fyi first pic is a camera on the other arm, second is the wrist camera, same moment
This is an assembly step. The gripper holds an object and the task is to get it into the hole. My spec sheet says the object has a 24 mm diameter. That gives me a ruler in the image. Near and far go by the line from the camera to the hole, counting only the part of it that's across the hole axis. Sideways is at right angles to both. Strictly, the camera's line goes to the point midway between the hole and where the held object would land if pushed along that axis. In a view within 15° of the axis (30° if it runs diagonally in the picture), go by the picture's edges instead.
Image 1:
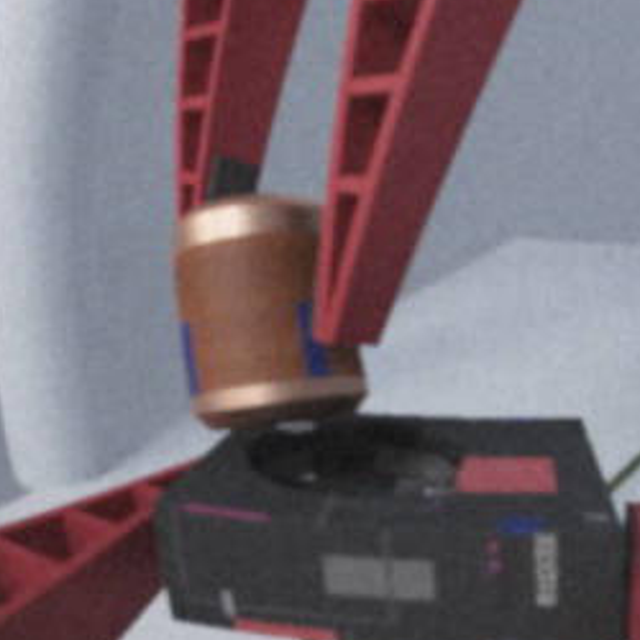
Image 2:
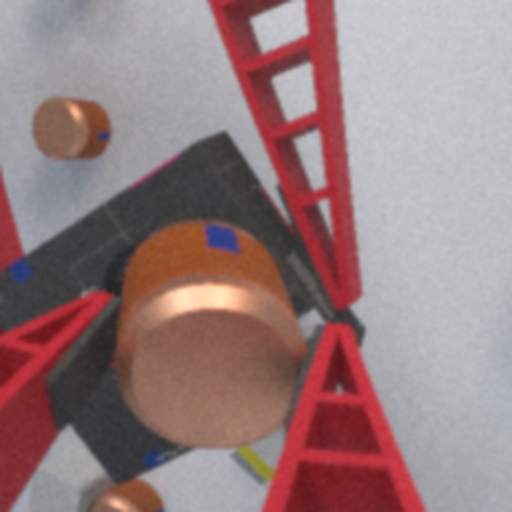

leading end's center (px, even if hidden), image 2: (202, 289)
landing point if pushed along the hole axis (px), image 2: (212, 280)

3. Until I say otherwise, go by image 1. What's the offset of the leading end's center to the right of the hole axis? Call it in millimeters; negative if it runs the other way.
-9.4

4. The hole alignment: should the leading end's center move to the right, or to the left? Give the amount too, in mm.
right, 9.4 mm
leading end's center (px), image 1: (284, 421)
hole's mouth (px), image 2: (184, 323)

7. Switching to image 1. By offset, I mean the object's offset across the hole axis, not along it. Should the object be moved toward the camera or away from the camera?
away from the camera

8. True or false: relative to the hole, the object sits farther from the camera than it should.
False

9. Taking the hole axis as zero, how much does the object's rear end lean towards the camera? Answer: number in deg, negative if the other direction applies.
-19.3

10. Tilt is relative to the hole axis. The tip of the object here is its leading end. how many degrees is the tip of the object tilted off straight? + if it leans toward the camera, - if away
+19.3°
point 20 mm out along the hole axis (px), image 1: (351, 309)
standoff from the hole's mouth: 4.9 mm
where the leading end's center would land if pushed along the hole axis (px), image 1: (287, 456)
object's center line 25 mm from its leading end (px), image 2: (213, 368)
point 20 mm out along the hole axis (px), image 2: (138, 369)

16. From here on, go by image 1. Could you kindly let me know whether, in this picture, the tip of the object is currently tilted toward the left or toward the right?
The tip is tilted toward the right.

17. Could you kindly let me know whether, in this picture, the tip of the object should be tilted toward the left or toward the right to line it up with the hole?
The tip should be tilted toward the left.
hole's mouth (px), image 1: (356, 453)

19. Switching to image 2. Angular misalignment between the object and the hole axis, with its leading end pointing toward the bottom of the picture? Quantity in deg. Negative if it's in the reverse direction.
-6.2
